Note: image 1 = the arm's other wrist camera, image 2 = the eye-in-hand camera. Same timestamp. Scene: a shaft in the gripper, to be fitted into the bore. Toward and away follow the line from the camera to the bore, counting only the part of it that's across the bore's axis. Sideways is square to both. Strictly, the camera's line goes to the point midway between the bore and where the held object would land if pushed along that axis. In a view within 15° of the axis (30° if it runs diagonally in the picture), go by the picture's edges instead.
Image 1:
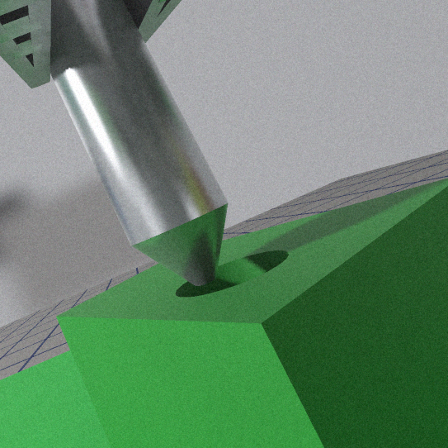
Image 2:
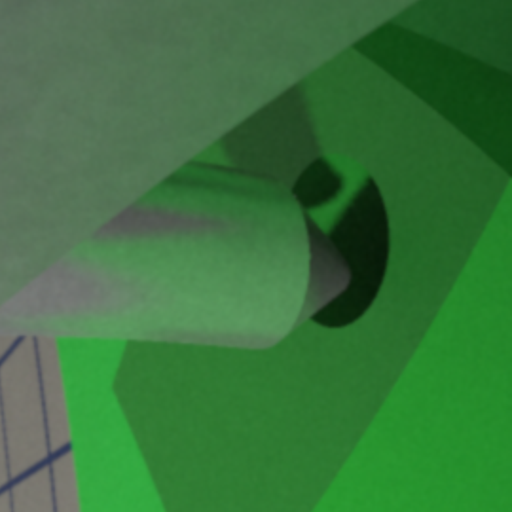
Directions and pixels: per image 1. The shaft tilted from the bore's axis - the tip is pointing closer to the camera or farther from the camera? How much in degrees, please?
0 degrees
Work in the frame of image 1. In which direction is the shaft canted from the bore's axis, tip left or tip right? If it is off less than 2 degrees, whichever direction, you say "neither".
neither
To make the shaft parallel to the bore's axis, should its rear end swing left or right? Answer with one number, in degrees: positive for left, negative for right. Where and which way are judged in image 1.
0
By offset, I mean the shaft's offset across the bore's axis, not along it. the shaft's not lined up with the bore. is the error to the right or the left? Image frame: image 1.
to the left
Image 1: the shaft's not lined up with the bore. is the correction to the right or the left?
to the right
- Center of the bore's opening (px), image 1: [228, 273]
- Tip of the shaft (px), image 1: [205, 281]
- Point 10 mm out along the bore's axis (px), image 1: [197, 213]
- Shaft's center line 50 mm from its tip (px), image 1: [72, 12]
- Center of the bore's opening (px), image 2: [331, 240]
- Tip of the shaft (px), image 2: [338, 274]
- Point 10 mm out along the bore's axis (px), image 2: [245, 224]
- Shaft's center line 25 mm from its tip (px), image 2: [98, 242]
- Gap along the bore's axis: 0 mm
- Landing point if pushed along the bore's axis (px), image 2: [340, 274]
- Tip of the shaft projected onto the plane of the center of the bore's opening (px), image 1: [206, 282]
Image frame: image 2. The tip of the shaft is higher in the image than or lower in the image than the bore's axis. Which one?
Lower
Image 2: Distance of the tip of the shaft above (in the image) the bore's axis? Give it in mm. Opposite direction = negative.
-3
